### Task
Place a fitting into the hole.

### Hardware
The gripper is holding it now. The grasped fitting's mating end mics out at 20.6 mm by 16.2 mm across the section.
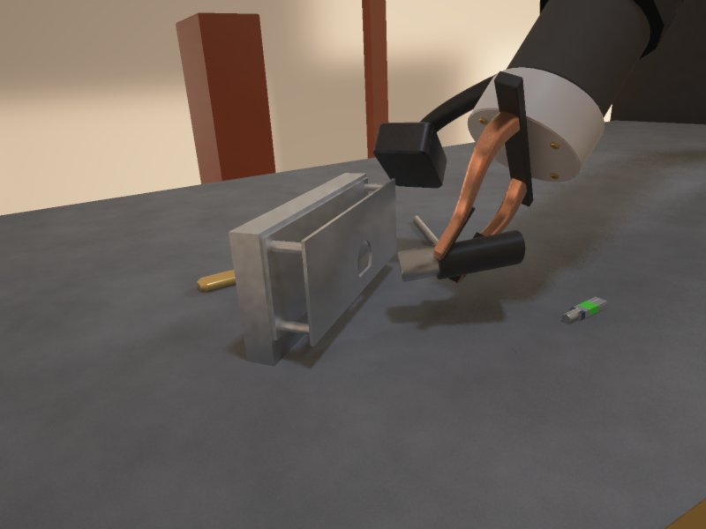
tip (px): (400, 270)
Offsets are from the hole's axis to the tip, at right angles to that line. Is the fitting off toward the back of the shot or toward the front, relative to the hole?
Toward the front
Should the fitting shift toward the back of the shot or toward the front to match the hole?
Toward the back
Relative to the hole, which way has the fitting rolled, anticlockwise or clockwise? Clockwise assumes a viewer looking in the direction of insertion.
clockwise
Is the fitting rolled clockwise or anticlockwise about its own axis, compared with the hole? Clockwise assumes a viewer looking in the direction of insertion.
clockwise
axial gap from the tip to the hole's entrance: 24 mm
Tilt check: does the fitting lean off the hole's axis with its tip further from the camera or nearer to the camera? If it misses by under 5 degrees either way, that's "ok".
nearer
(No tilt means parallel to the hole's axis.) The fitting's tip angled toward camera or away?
toward
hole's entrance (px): (365, 259)
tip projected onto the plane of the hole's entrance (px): (359, 266)
